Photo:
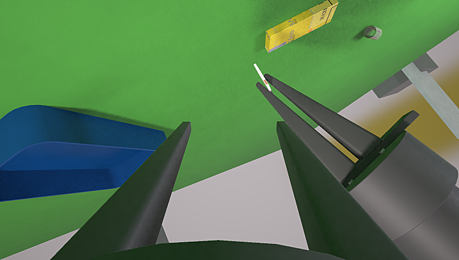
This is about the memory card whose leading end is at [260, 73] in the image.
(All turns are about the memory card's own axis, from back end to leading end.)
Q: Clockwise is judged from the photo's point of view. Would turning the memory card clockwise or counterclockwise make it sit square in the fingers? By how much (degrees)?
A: 17° counterclockwise
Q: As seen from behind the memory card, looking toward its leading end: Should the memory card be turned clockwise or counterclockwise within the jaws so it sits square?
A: Clockwise
